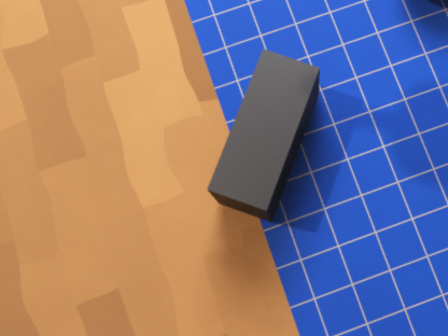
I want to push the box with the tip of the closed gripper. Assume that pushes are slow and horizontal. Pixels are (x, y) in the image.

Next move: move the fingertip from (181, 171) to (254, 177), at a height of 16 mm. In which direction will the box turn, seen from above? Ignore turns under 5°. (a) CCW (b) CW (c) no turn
a
